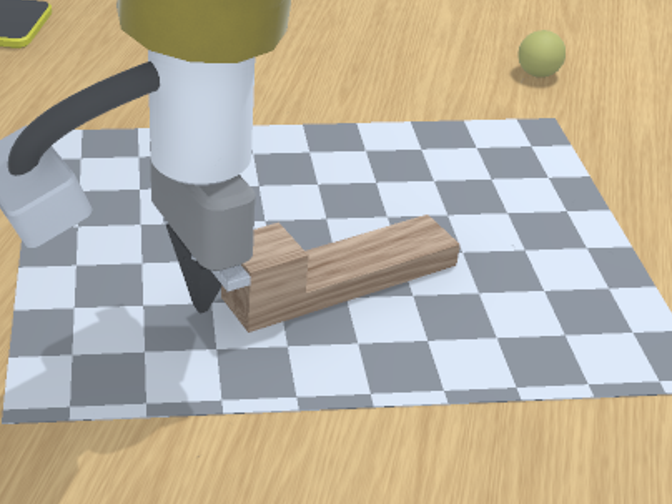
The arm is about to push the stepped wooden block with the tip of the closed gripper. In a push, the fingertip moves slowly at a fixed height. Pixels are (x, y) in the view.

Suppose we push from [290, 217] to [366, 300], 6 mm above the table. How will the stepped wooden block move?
It slides, and turns clockwise by about 45° (seen from above).
